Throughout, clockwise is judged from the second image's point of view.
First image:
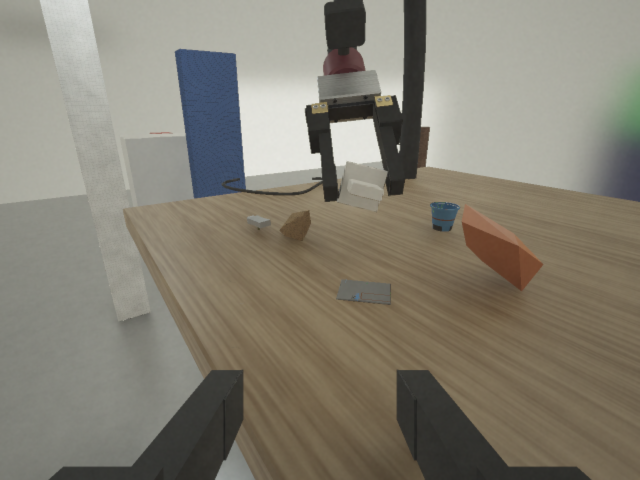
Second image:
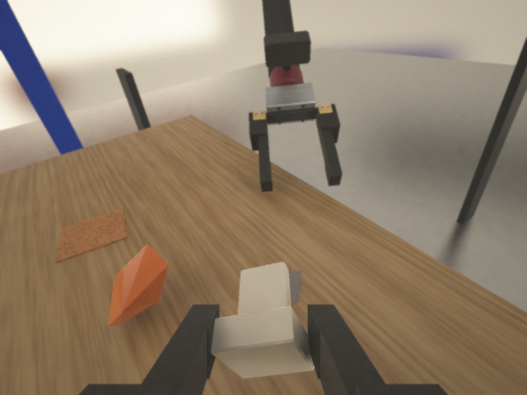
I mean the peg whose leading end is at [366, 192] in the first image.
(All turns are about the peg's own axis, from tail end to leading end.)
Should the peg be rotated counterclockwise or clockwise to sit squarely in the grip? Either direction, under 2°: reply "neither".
clockwise
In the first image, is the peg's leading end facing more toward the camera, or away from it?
toward
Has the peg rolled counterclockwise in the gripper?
yes
